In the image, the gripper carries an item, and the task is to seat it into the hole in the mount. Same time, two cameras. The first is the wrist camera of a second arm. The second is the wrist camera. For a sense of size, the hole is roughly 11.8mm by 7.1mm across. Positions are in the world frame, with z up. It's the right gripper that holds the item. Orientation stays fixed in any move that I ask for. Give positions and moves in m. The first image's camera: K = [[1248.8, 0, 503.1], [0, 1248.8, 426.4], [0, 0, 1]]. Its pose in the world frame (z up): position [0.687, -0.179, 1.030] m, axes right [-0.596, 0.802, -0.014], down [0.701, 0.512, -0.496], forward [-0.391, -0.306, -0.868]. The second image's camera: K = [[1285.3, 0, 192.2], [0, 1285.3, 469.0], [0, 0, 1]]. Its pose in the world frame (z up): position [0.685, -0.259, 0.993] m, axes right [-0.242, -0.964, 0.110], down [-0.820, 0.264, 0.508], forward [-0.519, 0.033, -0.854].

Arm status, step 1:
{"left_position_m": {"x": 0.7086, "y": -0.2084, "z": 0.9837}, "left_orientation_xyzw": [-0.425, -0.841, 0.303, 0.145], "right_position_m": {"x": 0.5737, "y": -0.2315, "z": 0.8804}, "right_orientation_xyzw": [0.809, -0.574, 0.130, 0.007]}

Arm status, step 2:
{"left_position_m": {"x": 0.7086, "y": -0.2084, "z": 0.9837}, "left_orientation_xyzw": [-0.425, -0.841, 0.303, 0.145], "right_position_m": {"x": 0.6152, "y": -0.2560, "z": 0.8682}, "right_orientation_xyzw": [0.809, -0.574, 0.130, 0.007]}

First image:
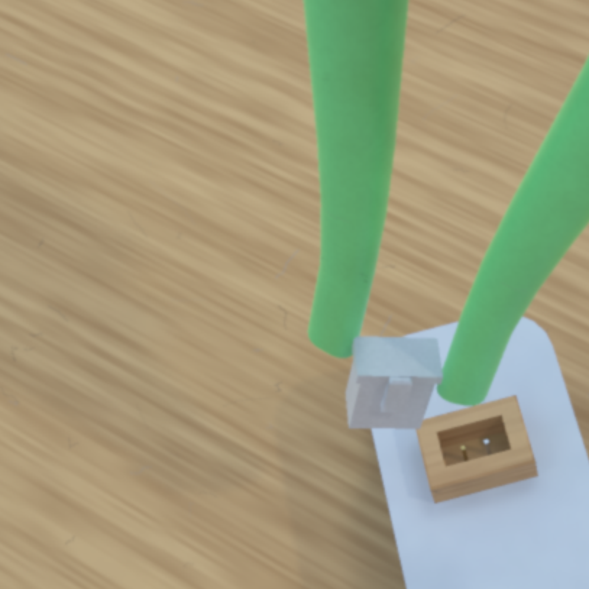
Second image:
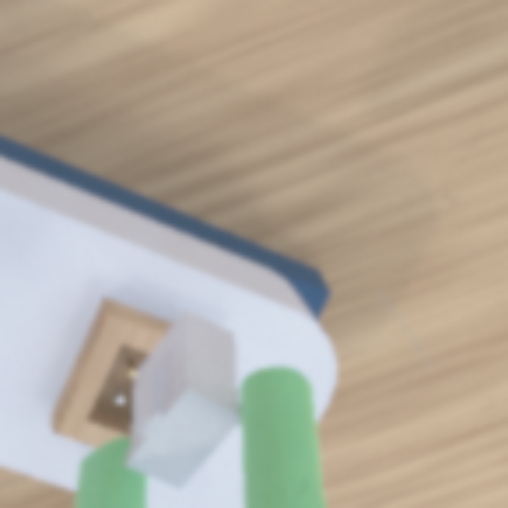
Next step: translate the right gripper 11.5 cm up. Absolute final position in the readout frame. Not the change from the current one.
{"x": 0.6152, "y": -0.2560, "z": 0.9832}
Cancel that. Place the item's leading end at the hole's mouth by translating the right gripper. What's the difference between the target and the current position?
{"x": -0.0115, "y": 0.0088, "z": -0.0168}
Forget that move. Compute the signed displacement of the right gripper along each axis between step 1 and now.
{"x": 0.0415, "y": -0.0245, "z": -0.0122}
